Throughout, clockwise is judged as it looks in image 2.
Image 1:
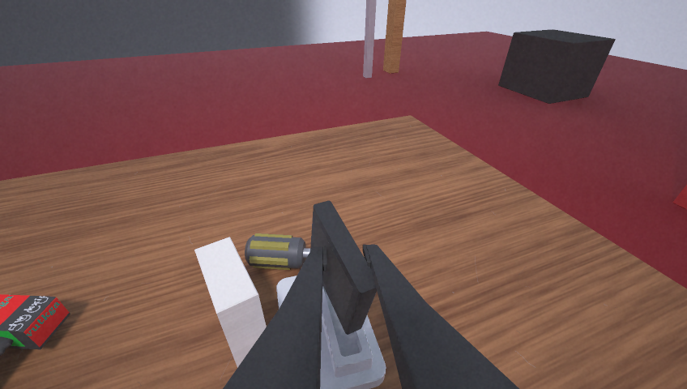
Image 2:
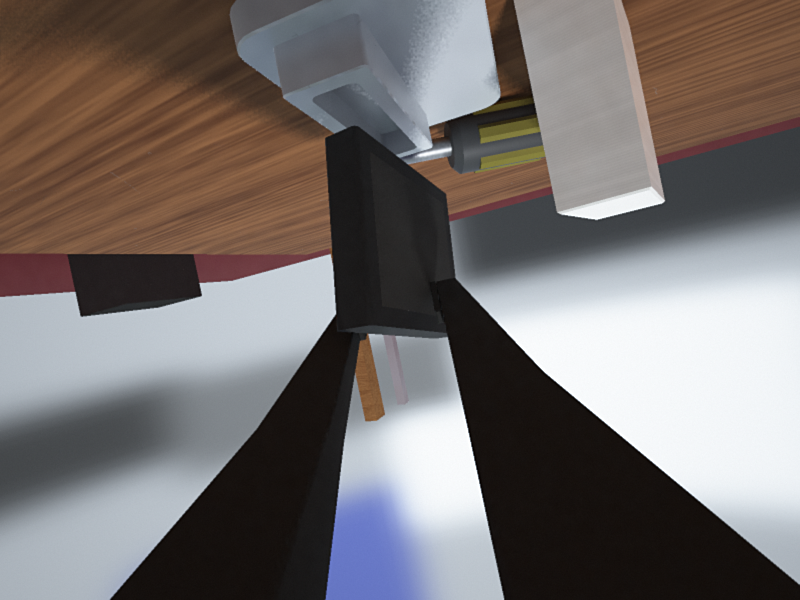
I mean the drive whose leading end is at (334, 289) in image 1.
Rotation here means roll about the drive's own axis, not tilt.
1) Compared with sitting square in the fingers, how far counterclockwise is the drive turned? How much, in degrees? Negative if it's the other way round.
+23
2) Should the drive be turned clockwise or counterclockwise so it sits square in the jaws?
Clockwise
